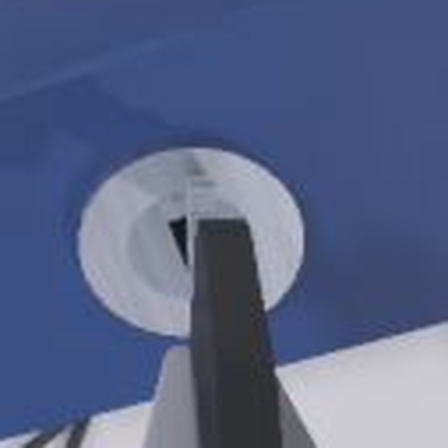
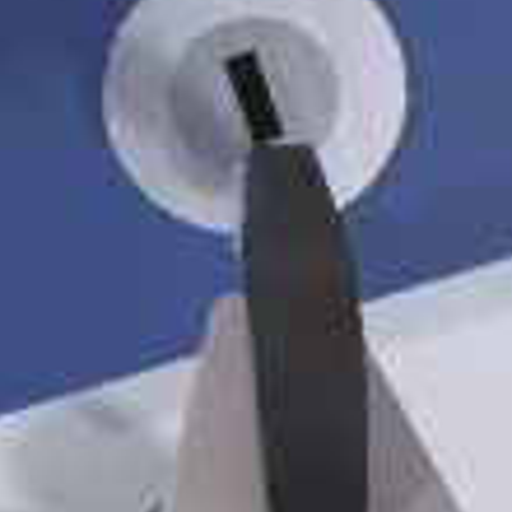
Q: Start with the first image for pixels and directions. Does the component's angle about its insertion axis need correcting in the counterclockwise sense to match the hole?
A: Yes.
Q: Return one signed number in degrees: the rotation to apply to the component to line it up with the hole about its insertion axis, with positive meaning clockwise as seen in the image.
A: -20.3
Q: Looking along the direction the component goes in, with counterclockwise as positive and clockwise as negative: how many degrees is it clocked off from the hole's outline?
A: -20.3°
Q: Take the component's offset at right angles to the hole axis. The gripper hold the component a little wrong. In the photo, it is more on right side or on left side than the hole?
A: Right side
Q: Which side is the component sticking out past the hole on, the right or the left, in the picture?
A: right
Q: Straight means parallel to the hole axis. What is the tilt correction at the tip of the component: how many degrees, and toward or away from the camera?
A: 3.5° away from the camera
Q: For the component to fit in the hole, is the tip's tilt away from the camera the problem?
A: No
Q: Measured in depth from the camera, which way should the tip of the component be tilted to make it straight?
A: Away from the camera
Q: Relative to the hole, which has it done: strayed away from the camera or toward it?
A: toward
